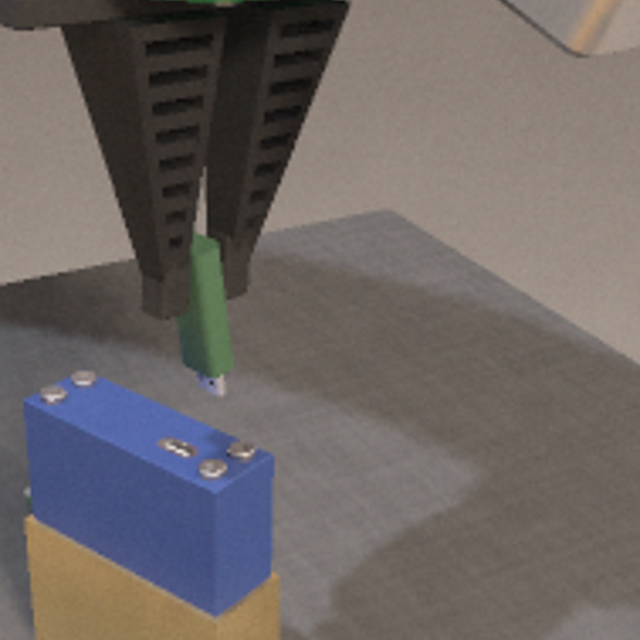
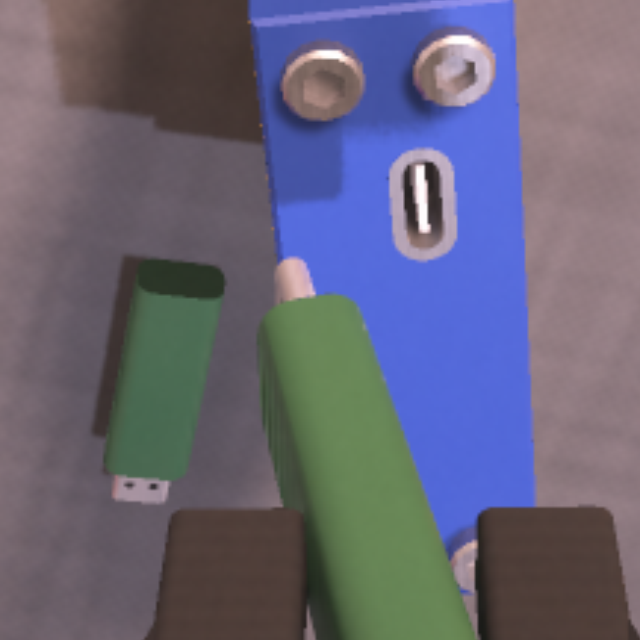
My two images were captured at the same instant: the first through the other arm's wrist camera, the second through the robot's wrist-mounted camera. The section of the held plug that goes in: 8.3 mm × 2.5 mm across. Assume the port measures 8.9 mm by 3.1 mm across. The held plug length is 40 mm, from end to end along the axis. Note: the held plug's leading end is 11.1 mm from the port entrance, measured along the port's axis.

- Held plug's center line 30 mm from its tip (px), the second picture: (385, 617)

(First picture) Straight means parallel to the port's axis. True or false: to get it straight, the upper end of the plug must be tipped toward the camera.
False

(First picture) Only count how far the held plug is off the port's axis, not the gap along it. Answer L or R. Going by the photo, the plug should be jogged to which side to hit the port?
L

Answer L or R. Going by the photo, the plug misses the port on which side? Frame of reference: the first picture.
R
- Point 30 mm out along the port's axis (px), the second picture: (473, 475)
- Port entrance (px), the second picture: (423, 204)
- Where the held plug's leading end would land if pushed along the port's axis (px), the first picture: (212, 429)
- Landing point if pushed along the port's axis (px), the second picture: (286, 213)

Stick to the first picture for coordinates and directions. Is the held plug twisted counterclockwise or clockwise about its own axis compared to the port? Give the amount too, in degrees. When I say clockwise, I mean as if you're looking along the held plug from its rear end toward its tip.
Clockwise, 3 degrees
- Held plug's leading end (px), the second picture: (291, 300)
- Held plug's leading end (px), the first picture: (211, 389)
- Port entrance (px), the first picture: (178, 447)
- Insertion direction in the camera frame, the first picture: [-0.03, 0.87, 0.50]
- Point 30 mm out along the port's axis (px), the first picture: (175, 333)

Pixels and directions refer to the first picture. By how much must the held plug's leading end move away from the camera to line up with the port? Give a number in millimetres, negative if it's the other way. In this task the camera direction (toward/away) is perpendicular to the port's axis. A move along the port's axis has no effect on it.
-8.0

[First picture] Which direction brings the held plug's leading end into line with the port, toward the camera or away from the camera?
Toward
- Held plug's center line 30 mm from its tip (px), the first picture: (196, 281)

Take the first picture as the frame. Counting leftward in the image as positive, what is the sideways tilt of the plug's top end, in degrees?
6°

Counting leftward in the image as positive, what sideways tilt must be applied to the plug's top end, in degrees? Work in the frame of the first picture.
-6°

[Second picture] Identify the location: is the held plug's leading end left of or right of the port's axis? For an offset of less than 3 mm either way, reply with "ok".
Left

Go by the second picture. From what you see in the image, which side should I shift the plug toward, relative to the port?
The right
